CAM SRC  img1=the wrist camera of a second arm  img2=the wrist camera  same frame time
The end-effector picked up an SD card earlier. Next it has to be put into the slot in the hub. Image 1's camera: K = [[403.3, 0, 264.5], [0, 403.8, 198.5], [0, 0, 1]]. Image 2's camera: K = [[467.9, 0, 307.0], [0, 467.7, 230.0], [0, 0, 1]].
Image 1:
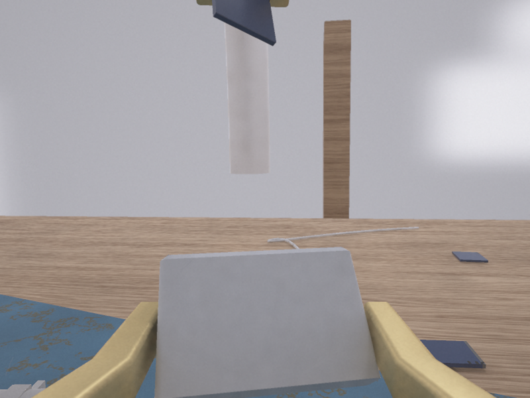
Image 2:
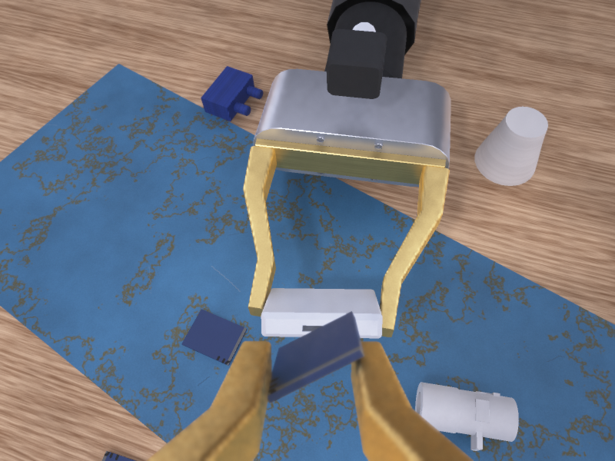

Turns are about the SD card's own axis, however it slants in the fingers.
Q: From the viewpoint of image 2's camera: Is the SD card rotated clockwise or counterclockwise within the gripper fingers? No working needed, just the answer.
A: Counterclockwise
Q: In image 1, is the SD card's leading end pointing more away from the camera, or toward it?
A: Toward
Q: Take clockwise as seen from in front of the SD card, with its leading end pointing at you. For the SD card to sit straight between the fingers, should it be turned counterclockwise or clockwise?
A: Counterclockwise
